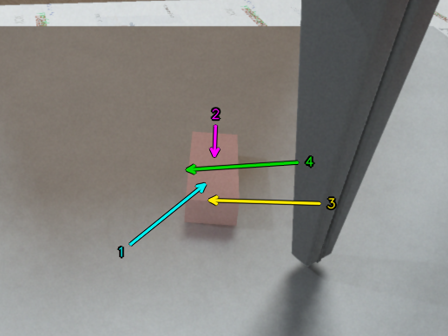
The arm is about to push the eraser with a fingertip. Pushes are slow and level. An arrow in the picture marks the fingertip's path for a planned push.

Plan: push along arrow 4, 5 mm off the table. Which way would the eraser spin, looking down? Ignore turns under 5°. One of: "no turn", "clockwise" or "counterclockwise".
counterclockwise
